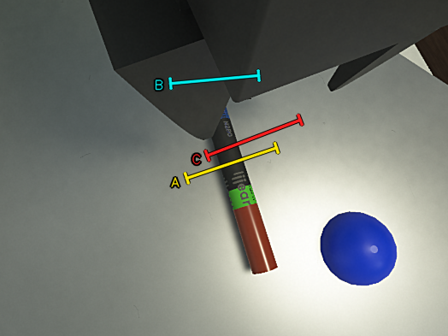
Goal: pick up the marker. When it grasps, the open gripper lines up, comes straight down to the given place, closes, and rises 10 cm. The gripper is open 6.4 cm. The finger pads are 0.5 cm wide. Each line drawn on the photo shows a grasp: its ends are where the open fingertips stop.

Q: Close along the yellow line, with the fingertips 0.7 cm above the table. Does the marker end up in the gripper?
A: Yes.
